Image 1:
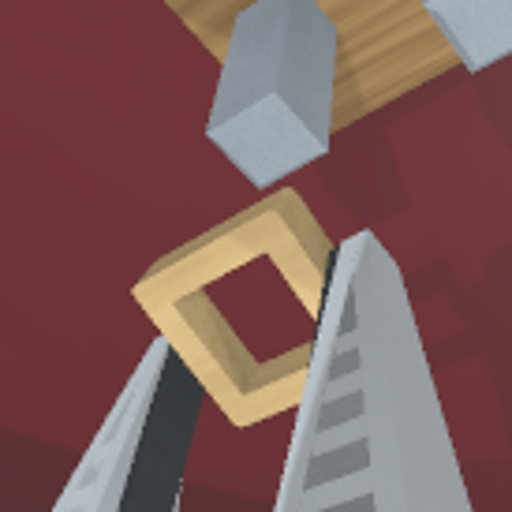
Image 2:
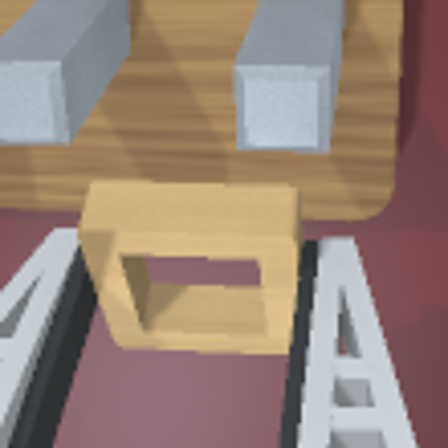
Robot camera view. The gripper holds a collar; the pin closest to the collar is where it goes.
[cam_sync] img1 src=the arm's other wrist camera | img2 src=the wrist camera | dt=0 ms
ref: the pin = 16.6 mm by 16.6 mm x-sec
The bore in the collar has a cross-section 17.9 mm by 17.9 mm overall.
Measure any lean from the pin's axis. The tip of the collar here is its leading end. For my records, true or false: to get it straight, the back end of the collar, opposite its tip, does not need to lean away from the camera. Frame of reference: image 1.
False
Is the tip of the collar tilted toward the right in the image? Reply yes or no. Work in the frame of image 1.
yes
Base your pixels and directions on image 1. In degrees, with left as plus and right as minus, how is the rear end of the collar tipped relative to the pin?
+14°
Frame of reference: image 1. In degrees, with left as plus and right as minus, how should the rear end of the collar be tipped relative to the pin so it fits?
-14°
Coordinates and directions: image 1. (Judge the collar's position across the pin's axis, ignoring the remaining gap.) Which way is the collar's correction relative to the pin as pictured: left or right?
Left
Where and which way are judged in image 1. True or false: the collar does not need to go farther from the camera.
False
